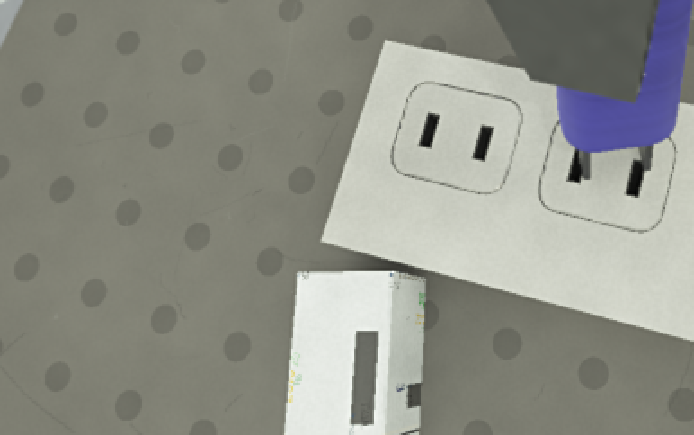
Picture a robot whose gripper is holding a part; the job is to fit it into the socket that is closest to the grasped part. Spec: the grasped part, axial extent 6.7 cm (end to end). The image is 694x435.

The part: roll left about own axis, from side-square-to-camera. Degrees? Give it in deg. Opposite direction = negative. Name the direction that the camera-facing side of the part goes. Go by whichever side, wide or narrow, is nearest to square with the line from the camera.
-12
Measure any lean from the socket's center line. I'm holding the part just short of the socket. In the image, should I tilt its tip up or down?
Up
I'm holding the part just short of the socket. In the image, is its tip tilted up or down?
Down
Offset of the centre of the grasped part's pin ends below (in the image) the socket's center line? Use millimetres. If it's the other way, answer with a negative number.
-1
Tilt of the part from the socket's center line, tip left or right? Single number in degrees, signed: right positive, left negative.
-6
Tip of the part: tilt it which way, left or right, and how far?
6° to the right
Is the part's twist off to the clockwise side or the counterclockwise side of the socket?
counterclockwise
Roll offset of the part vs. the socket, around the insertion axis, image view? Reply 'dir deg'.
ccw 25
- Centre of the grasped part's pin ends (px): [614, 163]
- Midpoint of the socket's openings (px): [606, 171]
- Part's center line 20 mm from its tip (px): [616, 109]
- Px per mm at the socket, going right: 4.7
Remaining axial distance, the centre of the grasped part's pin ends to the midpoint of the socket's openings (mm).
Unclear from nearly end-on: roughly 0 to 7 mm. A look from the side would settle it.
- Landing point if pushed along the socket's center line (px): [615, 165]
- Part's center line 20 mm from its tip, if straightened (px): [604, 143]
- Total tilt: 22°
